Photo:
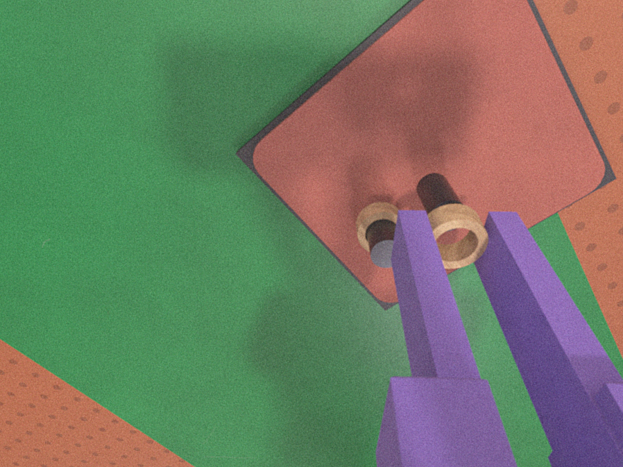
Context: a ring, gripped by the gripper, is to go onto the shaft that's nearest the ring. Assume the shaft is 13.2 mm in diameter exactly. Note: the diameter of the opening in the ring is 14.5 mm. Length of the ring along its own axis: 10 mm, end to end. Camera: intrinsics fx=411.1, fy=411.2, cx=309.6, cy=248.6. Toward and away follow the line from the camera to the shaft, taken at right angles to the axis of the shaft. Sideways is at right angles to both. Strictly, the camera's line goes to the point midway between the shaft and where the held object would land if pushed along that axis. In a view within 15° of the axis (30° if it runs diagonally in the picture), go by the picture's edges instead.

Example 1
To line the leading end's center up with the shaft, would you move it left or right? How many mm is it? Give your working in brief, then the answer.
Leading end at (449, 228), shaft at (448, 216)
Gap along the axis ≈ 9.5 mm
Pushed straight on, it lands at (442, 215)
Its miss has a component of 4.9 px left
Scale that way ≈ 2.83 px/mm
Offset = 4.9 / 2.83 = 1.7 mm
Final answer: 1.7 mm right
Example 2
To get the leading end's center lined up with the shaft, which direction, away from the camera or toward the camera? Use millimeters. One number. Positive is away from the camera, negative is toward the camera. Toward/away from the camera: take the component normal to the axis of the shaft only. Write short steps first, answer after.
Leading end at (449, 228), shaft at (448, 216)
Gap along the axis ≈ 9.5 mm
Pushed straight on, it lands at (442, 215)
Its miss has a component of 2.9 px toward the camera
Scale that way ≈ 2.28 px/mm
Offset = 2.9 / 2.28 = 1.3 mm
Final answer: 1.3
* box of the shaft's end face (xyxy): [430, 200, 466, 231]
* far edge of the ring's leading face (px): (460, 248)
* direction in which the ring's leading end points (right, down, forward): [0.04, -0.63, 0.78]
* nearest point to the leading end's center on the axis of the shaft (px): (455, 228)
